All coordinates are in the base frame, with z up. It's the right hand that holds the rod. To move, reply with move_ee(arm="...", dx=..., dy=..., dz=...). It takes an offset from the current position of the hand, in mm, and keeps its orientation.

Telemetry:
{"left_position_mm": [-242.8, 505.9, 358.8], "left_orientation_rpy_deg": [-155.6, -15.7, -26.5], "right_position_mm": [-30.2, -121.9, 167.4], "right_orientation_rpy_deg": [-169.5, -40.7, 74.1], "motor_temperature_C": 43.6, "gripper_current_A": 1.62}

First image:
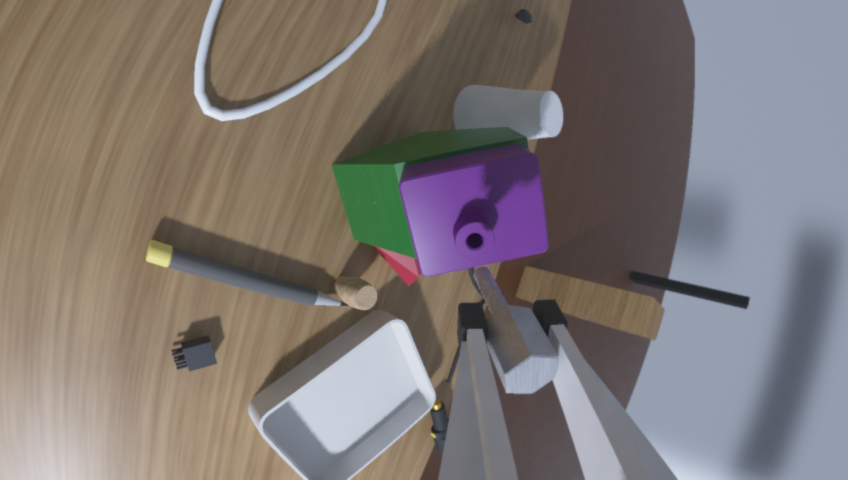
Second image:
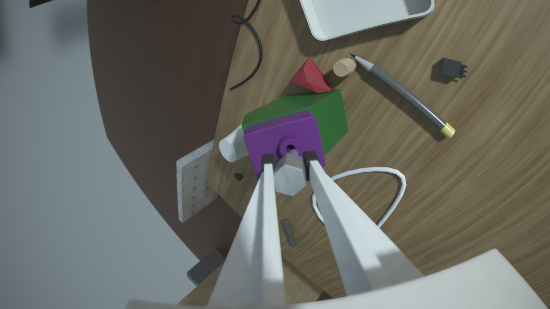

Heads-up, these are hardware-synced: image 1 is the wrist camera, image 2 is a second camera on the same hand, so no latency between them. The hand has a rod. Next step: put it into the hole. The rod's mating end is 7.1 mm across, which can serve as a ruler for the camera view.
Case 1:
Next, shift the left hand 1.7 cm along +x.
move_ee(arm="left", dx=17.0, dy=0.0, dz=0.0)
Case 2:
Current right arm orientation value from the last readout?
[-169.5, -40.7, 74.1]
